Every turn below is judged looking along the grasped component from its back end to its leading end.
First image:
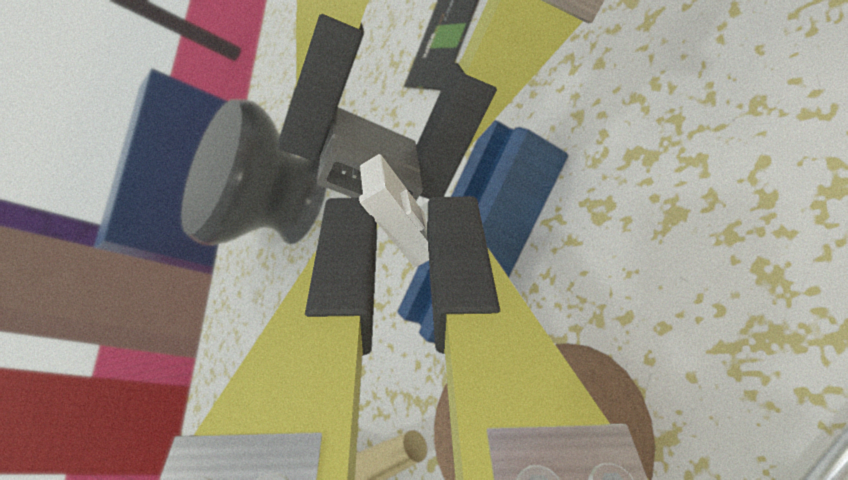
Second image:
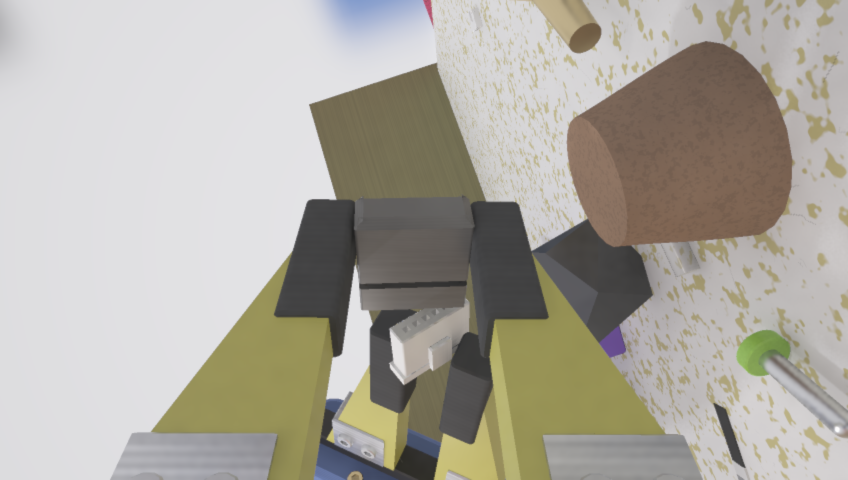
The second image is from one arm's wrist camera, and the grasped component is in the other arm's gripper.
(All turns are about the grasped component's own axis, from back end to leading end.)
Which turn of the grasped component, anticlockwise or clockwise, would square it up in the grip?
clockwise
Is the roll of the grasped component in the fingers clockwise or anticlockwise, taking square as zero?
anticlockwise
